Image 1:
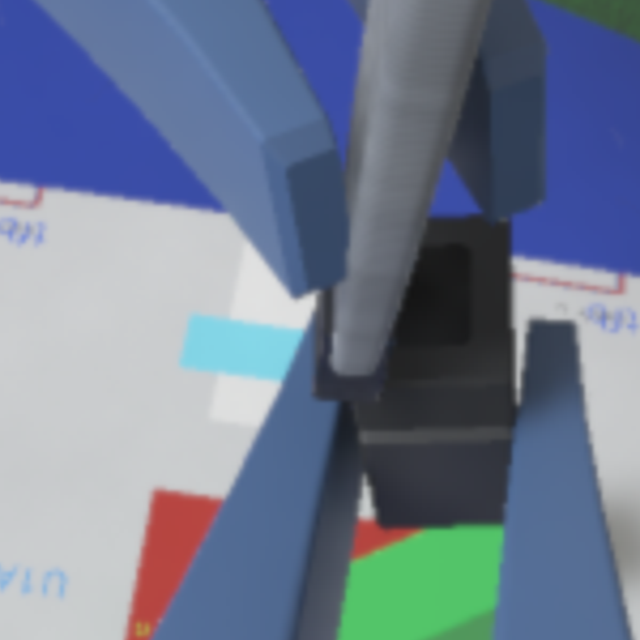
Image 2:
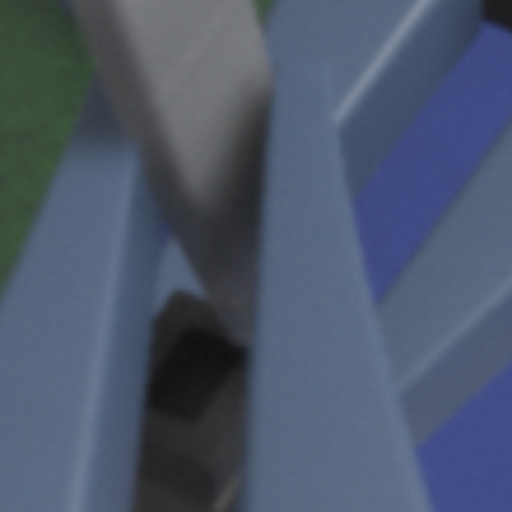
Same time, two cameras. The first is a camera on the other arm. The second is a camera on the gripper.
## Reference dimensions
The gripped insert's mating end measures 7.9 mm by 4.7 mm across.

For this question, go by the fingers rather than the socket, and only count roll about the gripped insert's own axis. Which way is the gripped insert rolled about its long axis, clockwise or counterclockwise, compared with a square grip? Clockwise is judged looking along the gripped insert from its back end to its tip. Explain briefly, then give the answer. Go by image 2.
Across its tip, its midline runs from (261,333) to (309,346)
Square in the fingers, that would run from (258,342) to (312,337)
So it's rolled about 24° clockwise
Answer: clockwise
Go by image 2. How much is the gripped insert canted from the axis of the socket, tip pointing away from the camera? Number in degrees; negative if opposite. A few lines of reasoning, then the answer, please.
Tip at (285,340)
30 mm back along its center line: (193,79)
If it were straight, that would be at (270,102)
The difference has a component of 37.2 px away from the camera
At about 10.44 px/mm, that's 37.2 / 10.44 = 3.6 mm
Its back end leans asin(3.6 / 30) = 7° that way, so its tip points toward the camera
Answer: -7
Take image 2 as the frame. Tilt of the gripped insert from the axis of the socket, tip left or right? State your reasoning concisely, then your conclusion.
Tip at (285,340)
30 mm back along its center line: (193,79)
If it were straight, that would be at (270,102)
The difference has a component of 74.1 px left
At about 14.2 px/mm, that's 74.1 / 14.2 = 5.2 mm
Its back end leans asin(5.2 / 30) = 10° that way, so its tip points right
Answer: right
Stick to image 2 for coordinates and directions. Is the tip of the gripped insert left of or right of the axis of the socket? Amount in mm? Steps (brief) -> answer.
Tip at (285,340), socket at (191,374)
Gap along the axis ≈ 1.3 mm
Pushed straight in, it lands at (286,348)
Its miss has a component of 96.6 px right
Scale that way ≈ 11.93 px/mm
Offset = 96.6 / 11.93 = 8.1 mm
Answer: right, 8.1 mm
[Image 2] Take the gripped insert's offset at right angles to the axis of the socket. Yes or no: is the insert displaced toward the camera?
No
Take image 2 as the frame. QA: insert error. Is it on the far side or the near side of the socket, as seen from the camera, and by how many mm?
Far side, 1.6 mm
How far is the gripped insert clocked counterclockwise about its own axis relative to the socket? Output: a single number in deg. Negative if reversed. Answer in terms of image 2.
1
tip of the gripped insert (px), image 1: (346,355)
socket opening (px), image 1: (431,294)
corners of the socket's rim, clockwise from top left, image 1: (392,246), (470,243), (472,345), (390,348)
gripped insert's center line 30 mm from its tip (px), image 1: (410,55)
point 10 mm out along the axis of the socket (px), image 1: (423,207)
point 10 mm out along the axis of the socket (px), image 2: (181,306)
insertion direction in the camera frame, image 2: [-0.03, 0.63, 0.78]
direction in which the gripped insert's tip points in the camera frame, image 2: [0.16, 0.69, 0.71]
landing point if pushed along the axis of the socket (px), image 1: (347,365)
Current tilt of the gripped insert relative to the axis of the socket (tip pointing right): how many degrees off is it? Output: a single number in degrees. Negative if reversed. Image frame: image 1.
-12
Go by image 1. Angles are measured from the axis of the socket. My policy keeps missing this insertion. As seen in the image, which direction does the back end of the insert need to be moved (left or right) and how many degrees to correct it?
Left, 12 degrees
